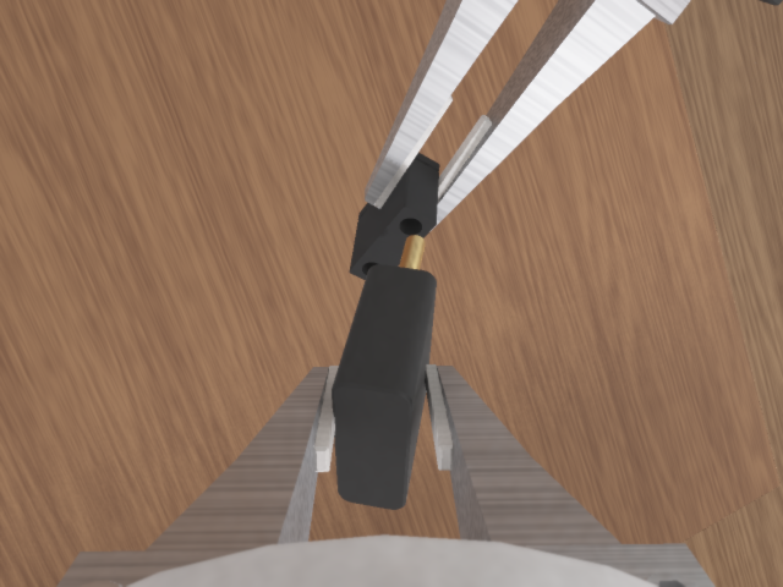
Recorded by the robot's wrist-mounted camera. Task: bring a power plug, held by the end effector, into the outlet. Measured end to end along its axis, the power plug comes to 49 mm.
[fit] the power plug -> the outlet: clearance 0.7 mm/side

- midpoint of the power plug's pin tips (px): (413, 273)
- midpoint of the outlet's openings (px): (391, 249)
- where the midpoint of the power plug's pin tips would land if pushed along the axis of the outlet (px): (417, 221)
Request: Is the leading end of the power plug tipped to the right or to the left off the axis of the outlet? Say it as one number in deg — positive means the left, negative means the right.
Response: -6
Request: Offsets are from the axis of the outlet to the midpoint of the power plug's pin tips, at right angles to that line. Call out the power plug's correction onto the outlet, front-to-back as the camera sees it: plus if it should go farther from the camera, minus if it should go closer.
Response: +10 mm
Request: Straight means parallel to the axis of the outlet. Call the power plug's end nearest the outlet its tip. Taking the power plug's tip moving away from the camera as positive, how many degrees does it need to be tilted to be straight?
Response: -4°
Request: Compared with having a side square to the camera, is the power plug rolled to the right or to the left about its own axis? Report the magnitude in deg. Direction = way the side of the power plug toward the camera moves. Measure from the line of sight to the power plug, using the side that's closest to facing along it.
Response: 7 degrees left
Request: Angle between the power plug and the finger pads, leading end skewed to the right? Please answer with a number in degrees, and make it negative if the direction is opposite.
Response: 11
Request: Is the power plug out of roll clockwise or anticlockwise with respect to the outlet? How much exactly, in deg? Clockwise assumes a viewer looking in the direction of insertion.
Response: 31 degrees anticlockwise
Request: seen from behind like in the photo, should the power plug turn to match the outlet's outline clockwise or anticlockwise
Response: clockwise
